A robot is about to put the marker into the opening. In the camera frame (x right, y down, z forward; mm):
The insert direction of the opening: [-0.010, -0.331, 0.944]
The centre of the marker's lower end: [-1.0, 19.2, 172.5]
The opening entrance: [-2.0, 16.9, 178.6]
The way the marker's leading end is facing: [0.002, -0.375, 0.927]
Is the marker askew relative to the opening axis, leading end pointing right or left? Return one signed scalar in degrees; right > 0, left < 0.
1
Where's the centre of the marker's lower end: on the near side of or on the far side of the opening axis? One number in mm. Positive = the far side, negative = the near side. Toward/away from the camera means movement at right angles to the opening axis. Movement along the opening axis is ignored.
0
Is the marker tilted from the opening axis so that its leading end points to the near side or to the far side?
Near side
